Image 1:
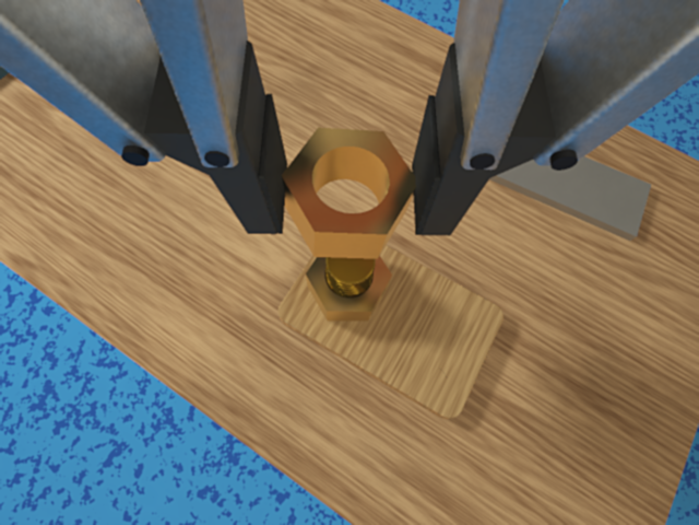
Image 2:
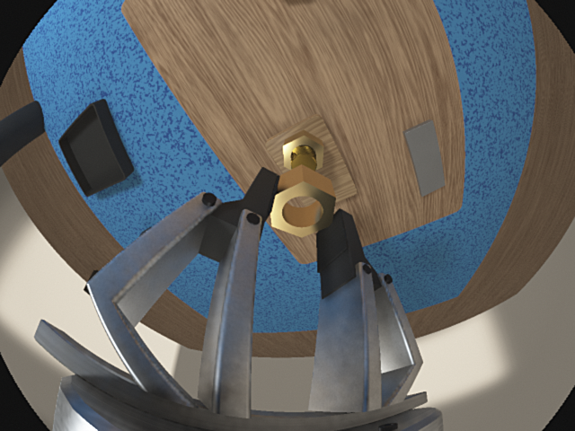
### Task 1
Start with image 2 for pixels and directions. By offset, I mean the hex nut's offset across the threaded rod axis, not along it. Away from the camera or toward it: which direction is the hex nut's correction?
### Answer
Away from the camera.

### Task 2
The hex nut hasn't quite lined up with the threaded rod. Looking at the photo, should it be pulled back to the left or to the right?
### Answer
It should be pulled back to the right.

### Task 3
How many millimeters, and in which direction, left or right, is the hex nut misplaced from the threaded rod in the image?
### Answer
2.2 mm, left

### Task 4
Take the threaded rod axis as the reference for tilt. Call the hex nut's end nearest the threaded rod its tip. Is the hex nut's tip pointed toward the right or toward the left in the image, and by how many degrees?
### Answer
Toward the left, 2°

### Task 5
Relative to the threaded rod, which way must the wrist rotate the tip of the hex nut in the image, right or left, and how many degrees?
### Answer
Right, 2 degrees

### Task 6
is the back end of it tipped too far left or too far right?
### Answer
right
